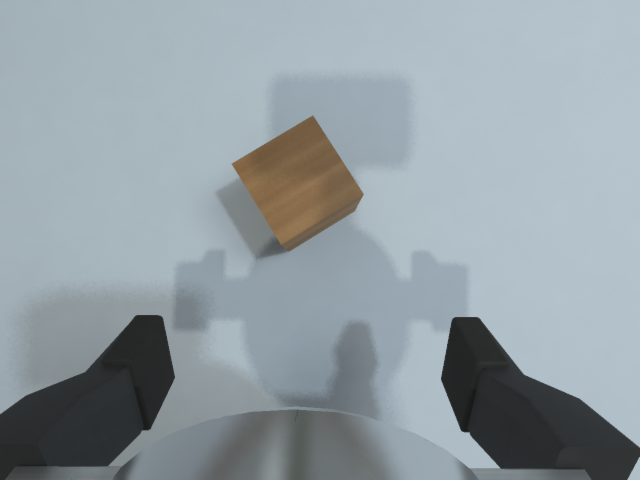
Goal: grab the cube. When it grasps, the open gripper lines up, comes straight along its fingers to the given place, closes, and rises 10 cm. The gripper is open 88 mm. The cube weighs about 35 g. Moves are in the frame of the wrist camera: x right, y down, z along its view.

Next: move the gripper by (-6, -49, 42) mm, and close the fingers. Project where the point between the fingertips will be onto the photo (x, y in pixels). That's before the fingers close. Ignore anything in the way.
(296, 206)

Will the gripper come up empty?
No.
